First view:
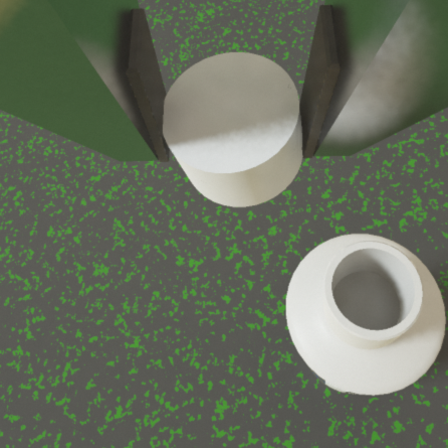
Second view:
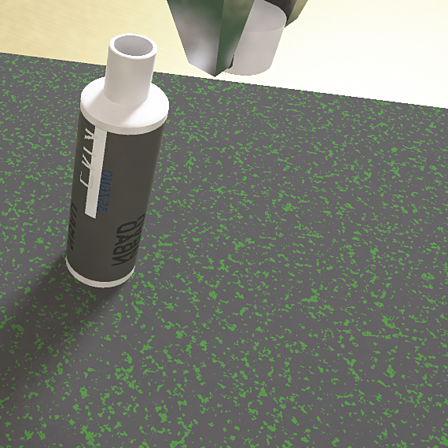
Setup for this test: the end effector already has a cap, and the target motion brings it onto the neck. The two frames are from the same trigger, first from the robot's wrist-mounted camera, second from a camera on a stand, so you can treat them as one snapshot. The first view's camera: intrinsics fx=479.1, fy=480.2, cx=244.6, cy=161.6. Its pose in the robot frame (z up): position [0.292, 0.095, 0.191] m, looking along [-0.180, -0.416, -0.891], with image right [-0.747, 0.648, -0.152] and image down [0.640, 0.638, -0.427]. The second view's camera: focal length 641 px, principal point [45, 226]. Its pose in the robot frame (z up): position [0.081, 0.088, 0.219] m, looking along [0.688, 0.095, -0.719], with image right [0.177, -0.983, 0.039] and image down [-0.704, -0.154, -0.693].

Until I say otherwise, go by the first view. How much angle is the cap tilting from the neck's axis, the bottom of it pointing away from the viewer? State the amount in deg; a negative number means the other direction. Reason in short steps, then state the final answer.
Bottom at [243, 150]
10 mm back along its center line: [234, 124]
If it were straight, that would be at [234, 124]
The difference has a component of 0.0 px away from the viewer
At about 5.03 px/mm, that's 0.0 / 5.03 = 0.0 mm
Its rear end leans asin(0.0 / 10) = 0° that way
Answer: 0
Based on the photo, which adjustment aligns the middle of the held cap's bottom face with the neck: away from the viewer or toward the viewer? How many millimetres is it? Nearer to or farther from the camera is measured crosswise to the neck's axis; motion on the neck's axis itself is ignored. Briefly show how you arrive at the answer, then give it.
The first view: bottom at [243, 150], neck at [372, 287]
The second view: bottom at [236, 56], neck at [133, 45]
Let g be the gap along the axis, d the offset away from the first view's camera, and s the offset to the right in the first view
s ≈ -19.3 mm
In the first view it looks 12.4 mm out along the axis: 0.21 g + 0.82 d + 0.54 s = 12.4
In the second view it looks 0.6 mm out along the axis: 0.87 g - 0.3 d - 0.39 s = 0.6
Solving: g = 1.5 mm, d = 27.4 mm
Answer: 27.4 mm toward
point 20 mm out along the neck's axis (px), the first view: [386, 257]
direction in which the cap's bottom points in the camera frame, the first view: [0.15, 0.43, 0.89]
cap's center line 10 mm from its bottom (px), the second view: [244, 28]
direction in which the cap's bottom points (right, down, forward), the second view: [-0.04, 0.69, 0.72]
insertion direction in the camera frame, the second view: [-0.04, 0.69, 0.72]
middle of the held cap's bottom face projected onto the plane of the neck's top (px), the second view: [235, 60]
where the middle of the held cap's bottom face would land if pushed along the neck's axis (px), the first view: [244, 153]
